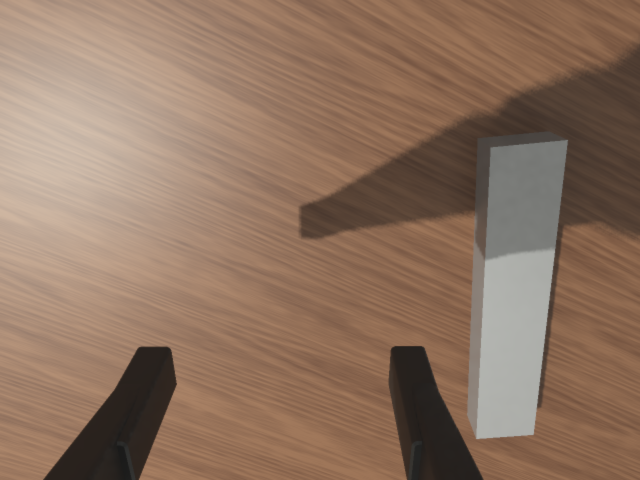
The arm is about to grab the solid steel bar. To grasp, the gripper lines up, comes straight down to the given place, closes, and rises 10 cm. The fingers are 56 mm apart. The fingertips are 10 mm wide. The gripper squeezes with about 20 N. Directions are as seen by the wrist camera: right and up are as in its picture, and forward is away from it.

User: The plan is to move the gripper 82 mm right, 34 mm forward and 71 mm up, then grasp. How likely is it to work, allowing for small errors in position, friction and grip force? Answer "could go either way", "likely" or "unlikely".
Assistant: could go either way
